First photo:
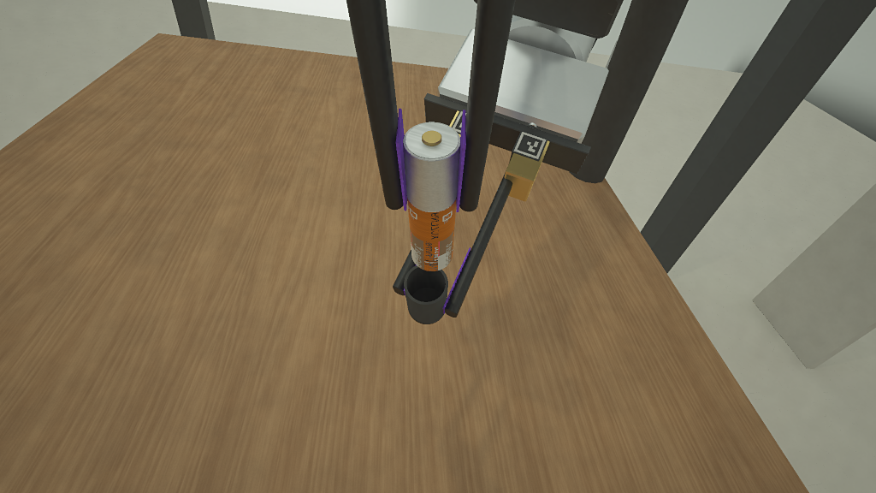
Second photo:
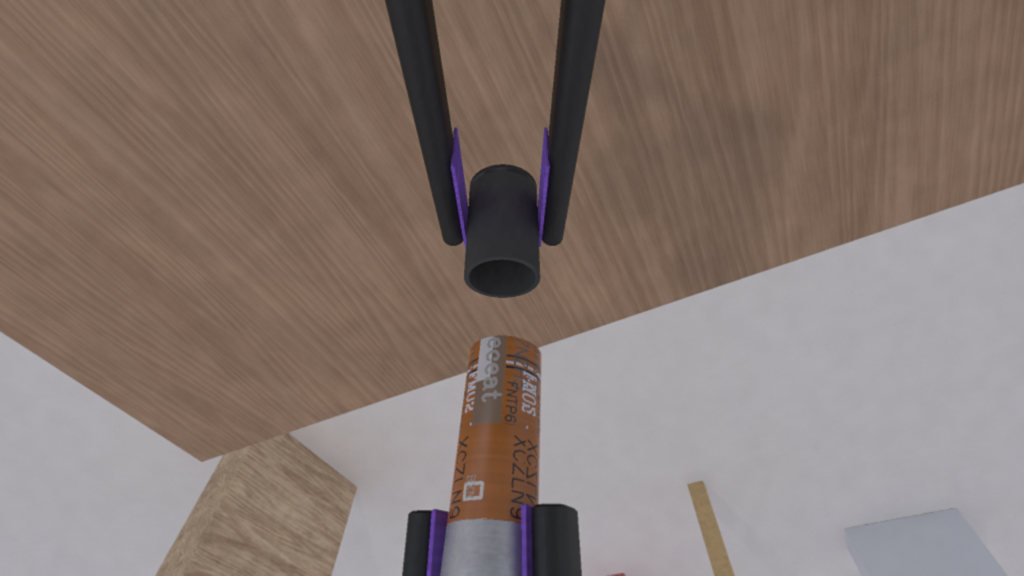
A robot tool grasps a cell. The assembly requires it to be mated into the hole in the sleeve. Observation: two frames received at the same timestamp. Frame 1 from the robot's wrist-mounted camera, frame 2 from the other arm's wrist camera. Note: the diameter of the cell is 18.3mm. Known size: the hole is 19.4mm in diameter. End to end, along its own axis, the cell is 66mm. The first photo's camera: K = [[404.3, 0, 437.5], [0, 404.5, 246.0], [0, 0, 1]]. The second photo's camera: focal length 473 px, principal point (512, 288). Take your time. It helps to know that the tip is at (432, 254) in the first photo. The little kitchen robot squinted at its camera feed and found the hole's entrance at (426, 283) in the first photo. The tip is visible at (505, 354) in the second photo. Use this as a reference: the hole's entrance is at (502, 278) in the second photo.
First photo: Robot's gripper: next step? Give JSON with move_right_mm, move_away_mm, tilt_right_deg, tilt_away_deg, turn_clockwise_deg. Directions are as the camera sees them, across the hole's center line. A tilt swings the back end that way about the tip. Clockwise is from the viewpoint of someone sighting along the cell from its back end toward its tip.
{"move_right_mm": -3.2, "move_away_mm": -3.8, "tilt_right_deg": 0, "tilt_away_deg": -8, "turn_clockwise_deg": 0}
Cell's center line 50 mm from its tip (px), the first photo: (431, 174)
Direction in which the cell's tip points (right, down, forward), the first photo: [-0.01, 0.57, 0.82]
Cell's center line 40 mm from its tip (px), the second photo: (492, 527)
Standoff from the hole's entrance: 0.0257 m
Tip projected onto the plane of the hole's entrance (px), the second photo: (506, 269)
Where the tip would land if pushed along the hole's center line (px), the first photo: (432, 276)
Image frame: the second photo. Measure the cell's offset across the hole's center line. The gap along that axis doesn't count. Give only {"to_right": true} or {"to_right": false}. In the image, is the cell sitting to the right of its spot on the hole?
{"to_right": true}
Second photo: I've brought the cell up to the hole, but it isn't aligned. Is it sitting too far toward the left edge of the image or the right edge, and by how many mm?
The right edge, 1.1 mm
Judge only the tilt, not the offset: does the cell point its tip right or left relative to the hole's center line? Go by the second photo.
Right
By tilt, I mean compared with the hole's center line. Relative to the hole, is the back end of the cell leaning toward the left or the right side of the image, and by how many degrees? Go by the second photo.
Toward the left side, 3 degrees
